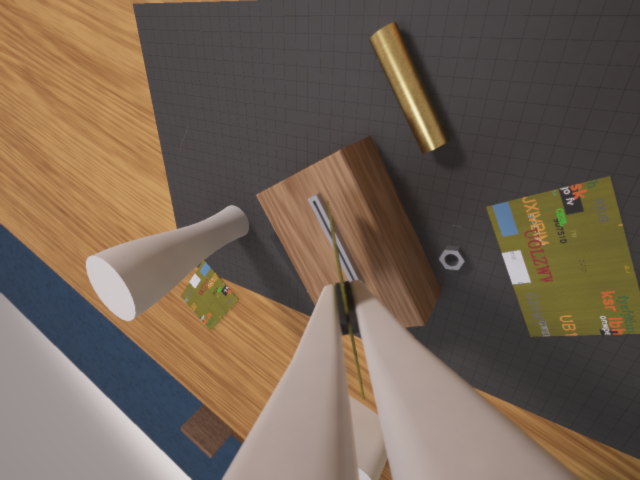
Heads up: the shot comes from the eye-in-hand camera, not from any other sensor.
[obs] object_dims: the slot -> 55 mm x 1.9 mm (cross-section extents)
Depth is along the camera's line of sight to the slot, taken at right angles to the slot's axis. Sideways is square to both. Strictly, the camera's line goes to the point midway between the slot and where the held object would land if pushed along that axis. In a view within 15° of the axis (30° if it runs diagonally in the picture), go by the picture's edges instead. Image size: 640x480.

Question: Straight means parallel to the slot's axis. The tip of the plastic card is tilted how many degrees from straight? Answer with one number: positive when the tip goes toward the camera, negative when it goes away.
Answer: -31°
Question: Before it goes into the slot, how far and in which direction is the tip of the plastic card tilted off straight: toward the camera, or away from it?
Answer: 31° away from the camera
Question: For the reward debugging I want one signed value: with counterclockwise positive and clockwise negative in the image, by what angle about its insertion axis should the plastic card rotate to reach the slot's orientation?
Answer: 17°
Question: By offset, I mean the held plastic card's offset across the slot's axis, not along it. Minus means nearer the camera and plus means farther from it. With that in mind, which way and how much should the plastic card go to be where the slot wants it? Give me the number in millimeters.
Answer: +7.4 mm
